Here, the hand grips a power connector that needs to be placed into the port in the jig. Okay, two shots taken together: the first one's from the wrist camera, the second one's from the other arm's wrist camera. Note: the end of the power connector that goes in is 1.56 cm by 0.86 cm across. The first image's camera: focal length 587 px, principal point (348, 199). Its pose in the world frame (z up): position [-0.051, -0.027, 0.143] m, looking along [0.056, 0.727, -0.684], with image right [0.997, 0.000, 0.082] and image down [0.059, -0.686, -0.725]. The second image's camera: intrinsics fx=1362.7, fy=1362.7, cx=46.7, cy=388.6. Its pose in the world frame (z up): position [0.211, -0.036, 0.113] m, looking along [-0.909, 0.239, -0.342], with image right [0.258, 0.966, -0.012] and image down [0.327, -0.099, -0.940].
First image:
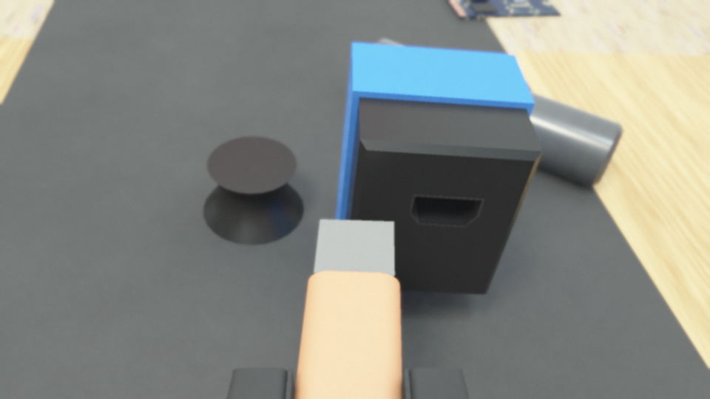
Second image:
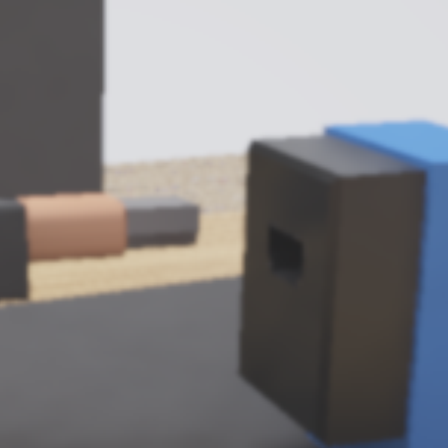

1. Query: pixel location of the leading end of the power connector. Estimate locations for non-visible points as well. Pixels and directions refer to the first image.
(356, 233)

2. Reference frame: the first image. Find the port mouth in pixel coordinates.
(444, 211)

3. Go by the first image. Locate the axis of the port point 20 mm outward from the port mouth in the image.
(456, 277)

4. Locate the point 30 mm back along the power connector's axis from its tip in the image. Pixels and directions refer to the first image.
(350, 354)

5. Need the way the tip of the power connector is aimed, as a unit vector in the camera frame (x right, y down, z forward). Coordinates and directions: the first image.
[0.05, -0.68, 0.73]

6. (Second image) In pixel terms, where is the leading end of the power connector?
(188, 220)

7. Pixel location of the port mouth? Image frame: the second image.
(285, 255)

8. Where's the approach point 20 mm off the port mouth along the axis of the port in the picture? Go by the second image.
(185, 264)

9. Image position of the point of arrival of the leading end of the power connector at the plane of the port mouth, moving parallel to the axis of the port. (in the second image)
(241, 216)

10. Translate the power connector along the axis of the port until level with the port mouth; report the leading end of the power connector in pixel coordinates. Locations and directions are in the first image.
(356, 197)

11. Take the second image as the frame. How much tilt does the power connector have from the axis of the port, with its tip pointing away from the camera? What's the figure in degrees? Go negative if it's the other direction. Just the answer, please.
-2.5

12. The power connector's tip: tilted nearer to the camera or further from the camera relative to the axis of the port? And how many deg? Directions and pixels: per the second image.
nearer, 2.5°

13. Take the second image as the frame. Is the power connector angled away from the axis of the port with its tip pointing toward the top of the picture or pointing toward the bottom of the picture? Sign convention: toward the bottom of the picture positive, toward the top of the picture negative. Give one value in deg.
0.9

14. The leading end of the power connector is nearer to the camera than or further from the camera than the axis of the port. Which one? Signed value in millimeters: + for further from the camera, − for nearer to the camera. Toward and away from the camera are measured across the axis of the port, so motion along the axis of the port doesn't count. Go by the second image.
20.0

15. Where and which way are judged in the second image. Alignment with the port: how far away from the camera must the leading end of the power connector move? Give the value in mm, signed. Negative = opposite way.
-20.0

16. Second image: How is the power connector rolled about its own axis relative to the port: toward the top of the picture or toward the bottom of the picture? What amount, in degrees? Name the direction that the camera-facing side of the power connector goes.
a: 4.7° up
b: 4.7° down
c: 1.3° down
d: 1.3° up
a

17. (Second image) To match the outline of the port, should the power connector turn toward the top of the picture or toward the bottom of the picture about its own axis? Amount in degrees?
down, 4.7°

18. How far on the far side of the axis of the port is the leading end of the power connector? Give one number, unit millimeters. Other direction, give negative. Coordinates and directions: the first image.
-7.3

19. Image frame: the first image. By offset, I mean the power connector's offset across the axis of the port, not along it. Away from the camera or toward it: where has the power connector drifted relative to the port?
Toward it
